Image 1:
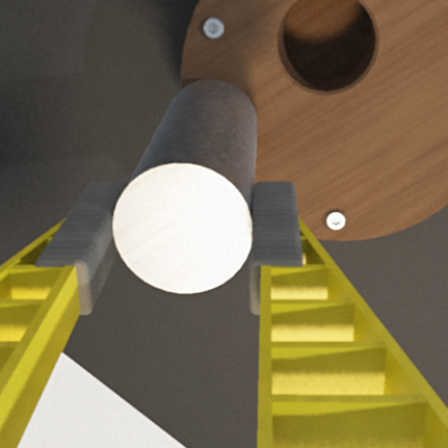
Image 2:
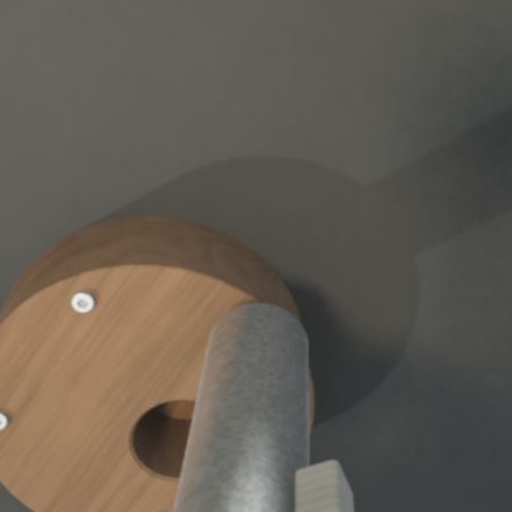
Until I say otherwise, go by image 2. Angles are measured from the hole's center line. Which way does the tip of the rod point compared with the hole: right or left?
Right
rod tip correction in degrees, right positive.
-6
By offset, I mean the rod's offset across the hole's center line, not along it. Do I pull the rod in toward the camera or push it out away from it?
Push it out away from the camera, 36 mm.
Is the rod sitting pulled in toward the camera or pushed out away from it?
Pulled in toward the camera, 36 mm.
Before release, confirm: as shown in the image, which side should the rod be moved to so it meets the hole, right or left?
Left
